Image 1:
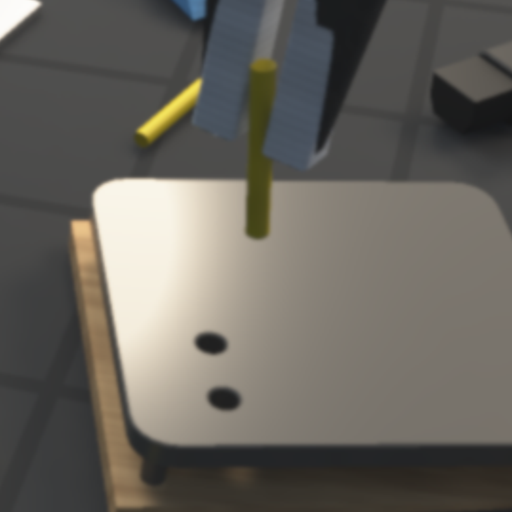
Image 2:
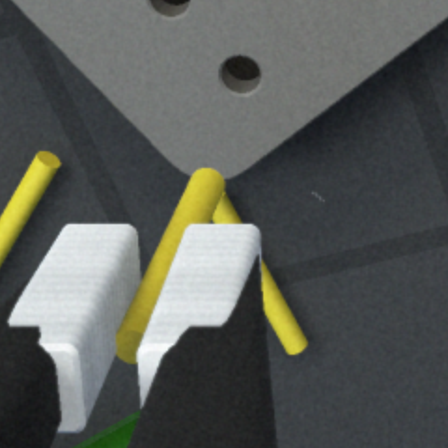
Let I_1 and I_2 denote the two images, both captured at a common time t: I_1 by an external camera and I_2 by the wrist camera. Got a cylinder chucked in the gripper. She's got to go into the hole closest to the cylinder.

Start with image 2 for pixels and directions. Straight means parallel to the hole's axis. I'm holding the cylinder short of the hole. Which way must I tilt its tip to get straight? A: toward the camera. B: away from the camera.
B
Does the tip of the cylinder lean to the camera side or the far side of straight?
It leans to the camera side, by 5°.
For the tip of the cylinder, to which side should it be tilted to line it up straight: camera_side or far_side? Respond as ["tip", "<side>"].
["tip", "far_side"]
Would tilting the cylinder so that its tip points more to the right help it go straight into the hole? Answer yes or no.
no
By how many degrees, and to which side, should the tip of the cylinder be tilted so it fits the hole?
5° to the left
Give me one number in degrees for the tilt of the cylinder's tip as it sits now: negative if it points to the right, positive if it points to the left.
-5°
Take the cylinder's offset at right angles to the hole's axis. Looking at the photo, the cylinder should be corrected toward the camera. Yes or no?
No
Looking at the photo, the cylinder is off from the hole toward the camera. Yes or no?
Yes
